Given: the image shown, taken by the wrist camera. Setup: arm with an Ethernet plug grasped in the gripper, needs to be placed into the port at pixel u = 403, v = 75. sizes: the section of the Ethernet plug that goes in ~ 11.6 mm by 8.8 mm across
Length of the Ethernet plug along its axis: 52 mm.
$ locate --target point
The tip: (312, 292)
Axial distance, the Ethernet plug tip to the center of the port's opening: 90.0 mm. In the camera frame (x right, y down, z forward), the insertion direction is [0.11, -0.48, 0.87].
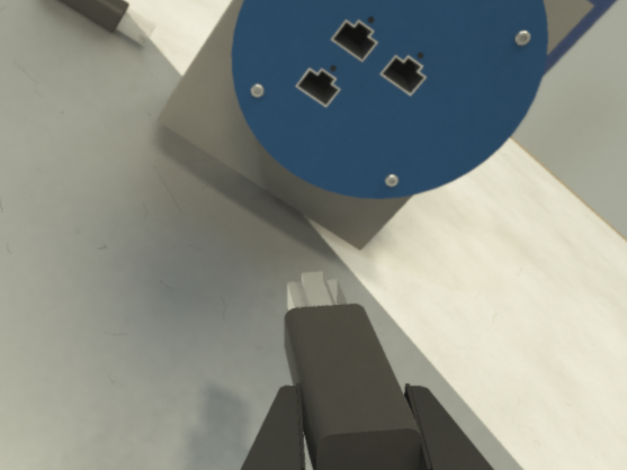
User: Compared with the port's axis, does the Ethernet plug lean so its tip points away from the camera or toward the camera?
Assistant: away
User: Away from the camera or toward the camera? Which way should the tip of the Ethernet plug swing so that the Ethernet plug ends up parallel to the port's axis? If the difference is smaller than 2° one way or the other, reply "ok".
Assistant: toward
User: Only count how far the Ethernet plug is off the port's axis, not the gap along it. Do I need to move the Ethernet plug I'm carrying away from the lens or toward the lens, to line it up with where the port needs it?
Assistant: I need to move it toward the lens.
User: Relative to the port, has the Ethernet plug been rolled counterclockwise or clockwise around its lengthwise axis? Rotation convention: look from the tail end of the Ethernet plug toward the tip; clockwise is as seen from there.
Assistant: counterclockwise
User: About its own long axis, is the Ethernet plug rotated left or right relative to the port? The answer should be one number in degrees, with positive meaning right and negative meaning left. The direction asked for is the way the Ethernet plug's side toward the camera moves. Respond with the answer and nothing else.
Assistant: -36
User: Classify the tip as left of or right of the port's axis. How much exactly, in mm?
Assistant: left, 31.9 mm
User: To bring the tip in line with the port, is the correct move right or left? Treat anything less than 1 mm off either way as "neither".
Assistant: right
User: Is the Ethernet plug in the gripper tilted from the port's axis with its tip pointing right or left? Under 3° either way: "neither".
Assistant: left
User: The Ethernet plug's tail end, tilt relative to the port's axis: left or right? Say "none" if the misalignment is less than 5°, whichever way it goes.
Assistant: right
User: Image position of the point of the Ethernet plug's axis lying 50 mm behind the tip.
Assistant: (365, 451)
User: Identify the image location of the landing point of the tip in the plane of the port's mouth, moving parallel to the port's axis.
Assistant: (314, 135)
